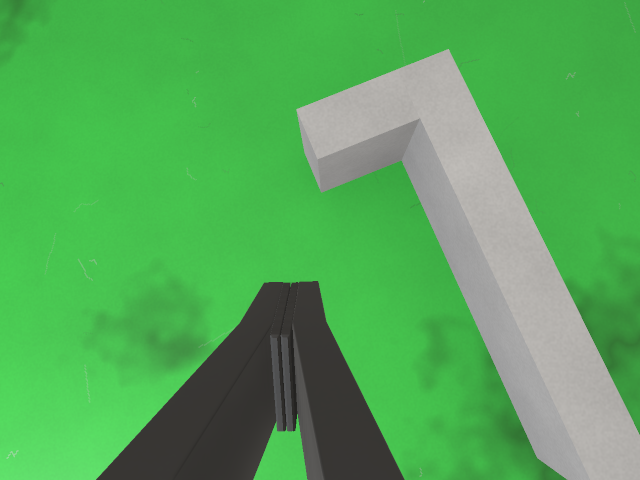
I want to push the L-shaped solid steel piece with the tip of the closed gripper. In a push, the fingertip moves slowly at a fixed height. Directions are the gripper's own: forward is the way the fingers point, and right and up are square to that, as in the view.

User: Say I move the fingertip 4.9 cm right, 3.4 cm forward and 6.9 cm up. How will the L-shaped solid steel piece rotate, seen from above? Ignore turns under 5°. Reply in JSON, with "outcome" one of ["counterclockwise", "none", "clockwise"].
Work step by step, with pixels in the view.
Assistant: The push goes from (293, 322) to (475, 22).
In the view, it goes mostly up.
The center of mass is at (465, 238). Projected to the push's height, it's at (479, 230).
The push's line passes left of the center of mass.
Pushing up, left of the center of mass, turns it clockwise.
Answer: {"outcome": "clockwise"}
